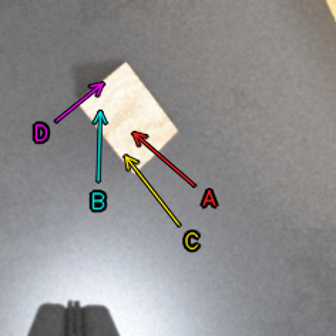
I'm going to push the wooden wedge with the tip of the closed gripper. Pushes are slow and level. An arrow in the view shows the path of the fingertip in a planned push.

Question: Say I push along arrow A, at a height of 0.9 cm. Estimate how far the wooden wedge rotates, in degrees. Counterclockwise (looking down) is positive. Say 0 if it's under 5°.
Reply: 0
